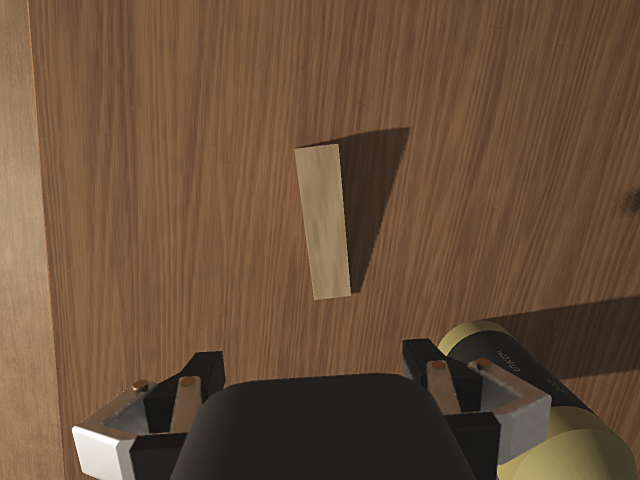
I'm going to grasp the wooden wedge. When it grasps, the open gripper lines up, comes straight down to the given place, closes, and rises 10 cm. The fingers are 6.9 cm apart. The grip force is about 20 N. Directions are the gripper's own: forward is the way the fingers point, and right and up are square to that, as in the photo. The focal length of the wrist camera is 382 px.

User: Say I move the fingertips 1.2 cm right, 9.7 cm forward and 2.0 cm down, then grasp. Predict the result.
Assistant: A finger catches its edge, and pushes it aside.

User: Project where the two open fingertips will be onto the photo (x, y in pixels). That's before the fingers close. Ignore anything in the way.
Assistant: (275, 306) and (382, 299)

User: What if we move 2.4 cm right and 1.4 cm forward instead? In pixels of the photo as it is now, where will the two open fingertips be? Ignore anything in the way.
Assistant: (287, 343) and (449, 333)

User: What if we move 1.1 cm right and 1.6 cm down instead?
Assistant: (257, 400) and (429, 388)

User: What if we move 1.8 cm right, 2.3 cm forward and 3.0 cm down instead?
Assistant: (280, 392) and (427, 382)

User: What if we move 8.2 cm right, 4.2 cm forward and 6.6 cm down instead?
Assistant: (405, 418) and (530, 410)
